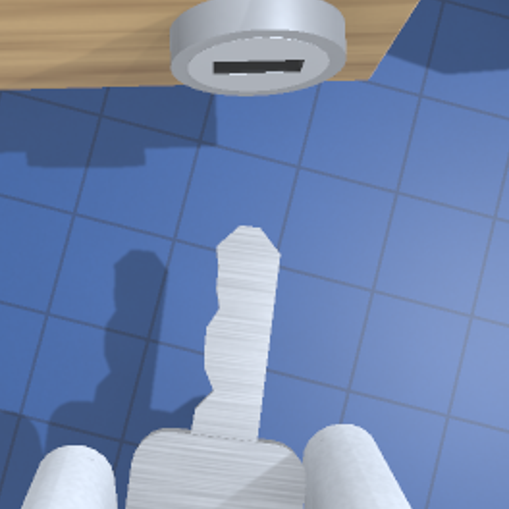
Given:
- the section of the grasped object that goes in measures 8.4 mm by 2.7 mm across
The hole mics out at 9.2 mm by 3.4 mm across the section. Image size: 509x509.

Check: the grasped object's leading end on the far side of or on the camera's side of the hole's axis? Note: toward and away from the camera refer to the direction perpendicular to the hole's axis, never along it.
Far side
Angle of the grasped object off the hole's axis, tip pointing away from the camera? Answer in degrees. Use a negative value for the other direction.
+1
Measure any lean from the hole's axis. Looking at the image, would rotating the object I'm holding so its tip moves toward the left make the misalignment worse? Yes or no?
No
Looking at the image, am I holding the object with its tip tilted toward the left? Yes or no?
No
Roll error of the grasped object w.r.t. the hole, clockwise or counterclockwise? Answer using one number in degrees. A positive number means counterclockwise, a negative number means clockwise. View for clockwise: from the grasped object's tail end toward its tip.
0
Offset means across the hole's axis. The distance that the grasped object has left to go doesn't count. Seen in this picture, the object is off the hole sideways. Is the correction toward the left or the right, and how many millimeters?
Toward the right, 1.7 mm
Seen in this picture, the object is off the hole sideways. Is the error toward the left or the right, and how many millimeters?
Toward the left, 1.7 mm
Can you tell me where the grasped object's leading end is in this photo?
(249, 228)
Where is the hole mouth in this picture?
(258, 66)
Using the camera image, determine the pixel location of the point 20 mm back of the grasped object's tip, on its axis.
(230, 383)
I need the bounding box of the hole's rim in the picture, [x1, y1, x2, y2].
[213, 59, 305, 74]
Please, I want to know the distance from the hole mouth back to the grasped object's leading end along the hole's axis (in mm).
13.8
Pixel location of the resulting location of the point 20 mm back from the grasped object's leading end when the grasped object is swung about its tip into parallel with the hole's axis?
(255, 384)
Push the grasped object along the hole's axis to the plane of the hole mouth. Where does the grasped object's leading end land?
(245, 122)
